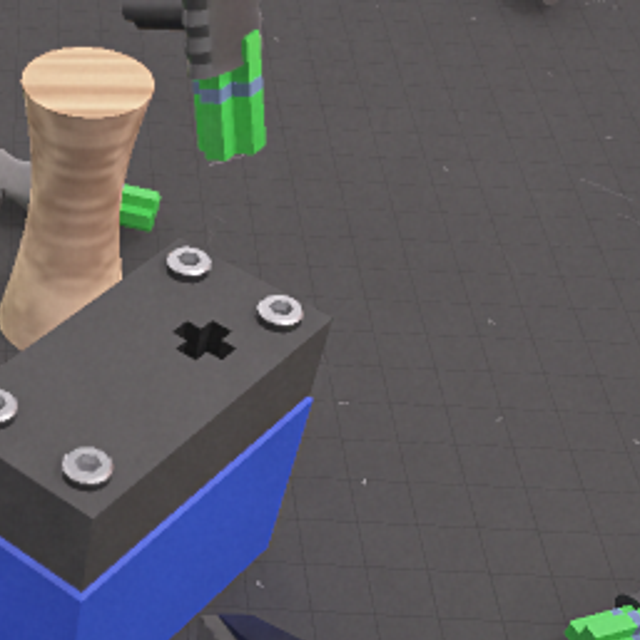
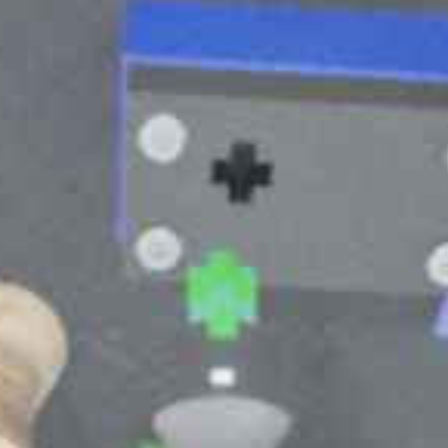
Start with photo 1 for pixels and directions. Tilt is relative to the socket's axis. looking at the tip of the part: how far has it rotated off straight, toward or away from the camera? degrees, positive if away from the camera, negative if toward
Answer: -10°
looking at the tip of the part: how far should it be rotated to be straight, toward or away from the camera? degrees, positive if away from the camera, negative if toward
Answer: +10°
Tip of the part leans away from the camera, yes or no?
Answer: No
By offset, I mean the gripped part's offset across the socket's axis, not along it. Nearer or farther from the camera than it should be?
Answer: farther
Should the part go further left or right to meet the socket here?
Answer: right
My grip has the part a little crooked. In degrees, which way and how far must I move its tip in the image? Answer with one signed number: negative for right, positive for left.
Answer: 15°
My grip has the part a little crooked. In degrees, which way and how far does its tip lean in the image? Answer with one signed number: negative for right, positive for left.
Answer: -15°
